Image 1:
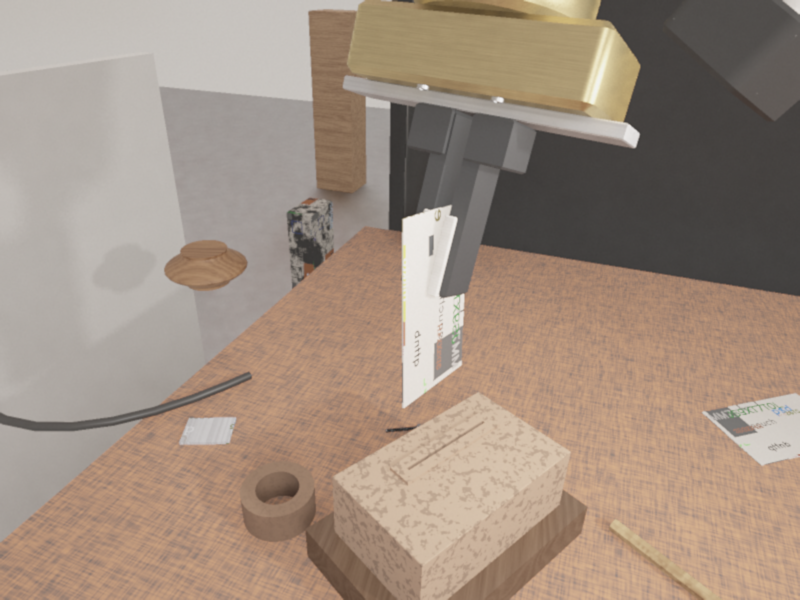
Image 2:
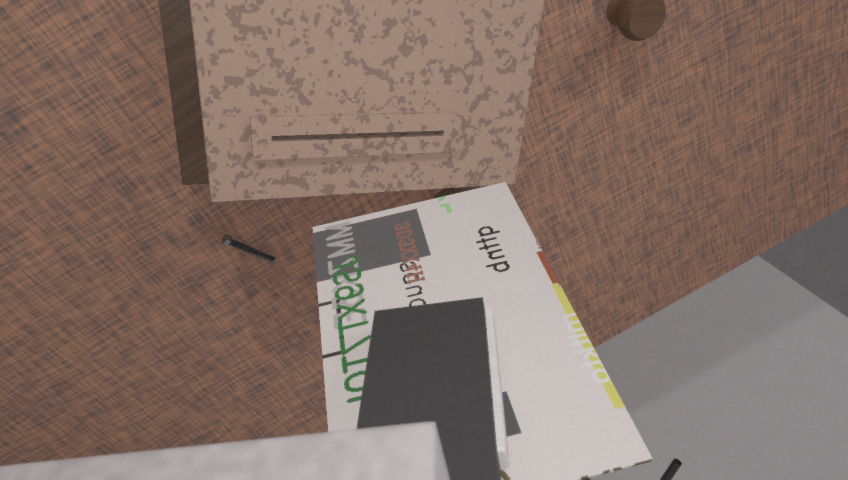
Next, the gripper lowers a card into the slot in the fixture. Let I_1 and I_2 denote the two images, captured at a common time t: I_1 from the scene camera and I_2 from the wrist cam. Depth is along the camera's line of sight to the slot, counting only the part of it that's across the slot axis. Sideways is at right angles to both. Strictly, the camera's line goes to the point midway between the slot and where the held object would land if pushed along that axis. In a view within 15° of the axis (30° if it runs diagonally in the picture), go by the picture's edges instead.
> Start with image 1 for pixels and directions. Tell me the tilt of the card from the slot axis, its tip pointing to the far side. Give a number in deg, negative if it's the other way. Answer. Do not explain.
-9
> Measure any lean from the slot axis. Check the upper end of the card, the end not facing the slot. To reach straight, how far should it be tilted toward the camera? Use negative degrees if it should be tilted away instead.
9°
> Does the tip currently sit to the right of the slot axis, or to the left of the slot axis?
left
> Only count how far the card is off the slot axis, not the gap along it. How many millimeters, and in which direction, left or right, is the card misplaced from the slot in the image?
9.0 mm, left
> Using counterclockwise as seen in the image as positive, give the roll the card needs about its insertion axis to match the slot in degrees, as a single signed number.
-15
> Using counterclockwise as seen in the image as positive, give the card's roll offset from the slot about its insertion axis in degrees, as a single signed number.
15
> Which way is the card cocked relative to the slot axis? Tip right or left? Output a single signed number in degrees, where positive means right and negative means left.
2
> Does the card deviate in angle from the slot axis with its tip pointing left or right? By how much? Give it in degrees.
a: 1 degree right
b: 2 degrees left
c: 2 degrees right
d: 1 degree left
c
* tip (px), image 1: (433, 385)
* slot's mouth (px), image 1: (447, 444)
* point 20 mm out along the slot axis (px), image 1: (450, 413)
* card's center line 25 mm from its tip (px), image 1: (434, 337)
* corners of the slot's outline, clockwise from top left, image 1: (407, 467), (481, 421), (484, 422), (409, 469)
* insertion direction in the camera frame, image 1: [-0.02, 0.87, 0.48]
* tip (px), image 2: (409, 205)
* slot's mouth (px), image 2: (361, 135)
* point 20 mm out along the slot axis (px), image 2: (375, 160)
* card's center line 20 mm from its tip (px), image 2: (423, 251)
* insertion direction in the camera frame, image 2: [-0.29, -0.49, 0.82]
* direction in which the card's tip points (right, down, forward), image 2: [-0.19, -0.61, 0.77]
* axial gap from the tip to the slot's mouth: 36.7 mm
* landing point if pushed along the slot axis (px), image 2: (379, 154)
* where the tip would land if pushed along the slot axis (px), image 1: (430, 442)
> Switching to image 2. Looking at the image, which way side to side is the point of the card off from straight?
Right
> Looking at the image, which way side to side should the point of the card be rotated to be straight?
Left
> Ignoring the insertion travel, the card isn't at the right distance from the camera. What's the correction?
Bring it closer to the camera.
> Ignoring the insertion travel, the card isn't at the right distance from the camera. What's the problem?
It's too far from the camera.
